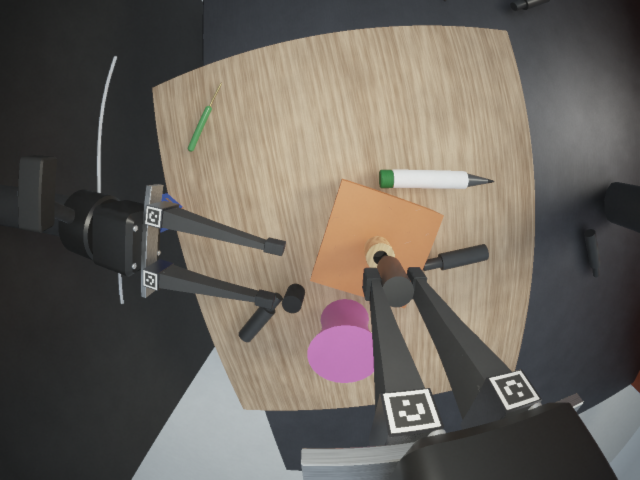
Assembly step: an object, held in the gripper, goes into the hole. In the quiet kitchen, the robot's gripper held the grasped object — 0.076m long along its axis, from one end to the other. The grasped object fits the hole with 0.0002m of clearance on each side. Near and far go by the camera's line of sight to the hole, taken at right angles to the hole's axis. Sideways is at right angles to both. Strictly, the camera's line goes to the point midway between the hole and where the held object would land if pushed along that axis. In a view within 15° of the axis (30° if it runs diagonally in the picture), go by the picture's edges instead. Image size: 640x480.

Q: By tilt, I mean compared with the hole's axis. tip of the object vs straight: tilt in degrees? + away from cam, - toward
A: +8°
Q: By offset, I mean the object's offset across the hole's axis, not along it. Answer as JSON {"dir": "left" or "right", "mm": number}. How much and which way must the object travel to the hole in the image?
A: {"dir": "left", "mm": 3.3}
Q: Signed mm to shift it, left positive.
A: 3.3 mm
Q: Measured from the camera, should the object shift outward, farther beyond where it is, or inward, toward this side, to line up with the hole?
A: Inward
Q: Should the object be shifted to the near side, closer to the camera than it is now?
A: Yes
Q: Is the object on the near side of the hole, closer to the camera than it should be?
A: No
